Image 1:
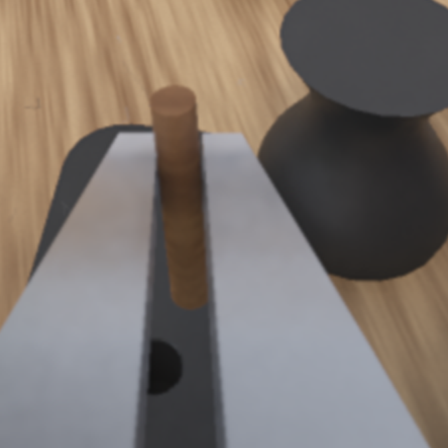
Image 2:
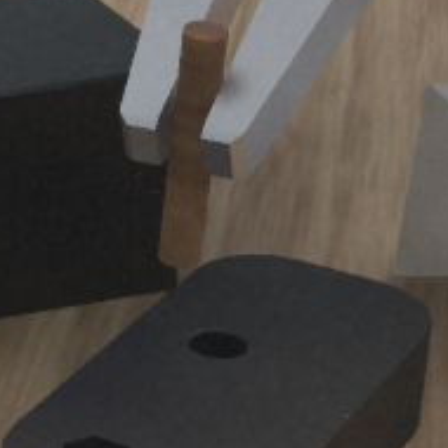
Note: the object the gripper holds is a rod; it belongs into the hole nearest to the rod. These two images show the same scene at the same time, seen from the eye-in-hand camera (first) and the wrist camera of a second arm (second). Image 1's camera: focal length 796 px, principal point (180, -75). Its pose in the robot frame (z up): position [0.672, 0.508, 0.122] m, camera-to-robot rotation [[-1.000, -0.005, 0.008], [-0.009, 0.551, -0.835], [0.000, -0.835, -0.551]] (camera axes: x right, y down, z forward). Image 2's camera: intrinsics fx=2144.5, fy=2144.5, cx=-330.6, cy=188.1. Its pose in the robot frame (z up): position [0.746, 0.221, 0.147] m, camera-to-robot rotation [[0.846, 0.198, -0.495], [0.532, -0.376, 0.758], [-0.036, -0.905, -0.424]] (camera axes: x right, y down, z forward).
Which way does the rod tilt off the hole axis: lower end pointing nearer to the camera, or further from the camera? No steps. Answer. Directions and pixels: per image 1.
nearer
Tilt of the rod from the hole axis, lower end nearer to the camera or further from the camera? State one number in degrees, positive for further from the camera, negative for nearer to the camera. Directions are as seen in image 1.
-6
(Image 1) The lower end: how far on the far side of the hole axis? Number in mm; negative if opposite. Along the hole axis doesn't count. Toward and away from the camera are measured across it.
2.8
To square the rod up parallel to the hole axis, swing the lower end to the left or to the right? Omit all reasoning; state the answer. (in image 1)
left
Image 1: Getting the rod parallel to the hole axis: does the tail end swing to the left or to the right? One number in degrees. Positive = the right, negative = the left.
4
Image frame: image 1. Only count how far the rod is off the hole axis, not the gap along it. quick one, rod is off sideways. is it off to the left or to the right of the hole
to the right
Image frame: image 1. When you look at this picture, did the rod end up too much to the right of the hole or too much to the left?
right
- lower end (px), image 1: (191, 291)
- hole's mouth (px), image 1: (155, 365)
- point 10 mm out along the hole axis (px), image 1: (153, 323)
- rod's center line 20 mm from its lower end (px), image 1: (180, 175)
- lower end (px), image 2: (179, 256)
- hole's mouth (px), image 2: (218, 343)
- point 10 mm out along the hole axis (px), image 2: (223, 271)
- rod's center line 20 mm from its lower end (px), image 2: (196, 115)
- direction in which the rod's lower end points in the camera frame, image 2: [0.03, 0.84, 0.53]
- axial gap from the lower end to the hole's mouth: 12.3 mm
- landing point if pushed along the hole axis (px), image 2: (173, 344)
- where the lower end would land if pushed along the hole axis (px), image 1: (190, 343)
